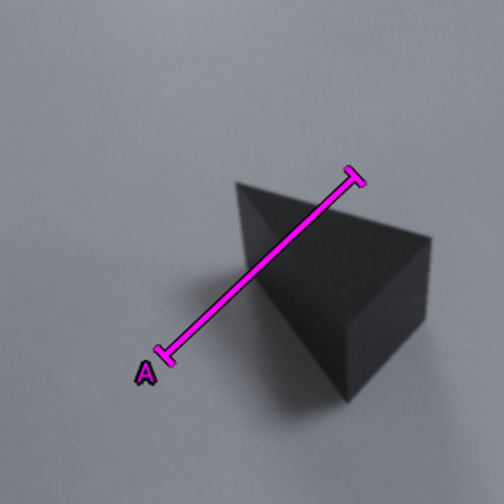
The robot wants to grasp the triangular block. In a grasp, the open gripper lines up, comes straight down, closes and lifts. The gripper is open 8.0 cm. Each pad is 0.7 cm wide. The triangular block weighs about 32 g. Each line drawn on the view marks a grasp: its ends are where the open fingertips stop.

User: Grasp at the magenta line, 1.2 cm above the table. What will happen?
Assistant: It's held firmly, and lifts cleanly.
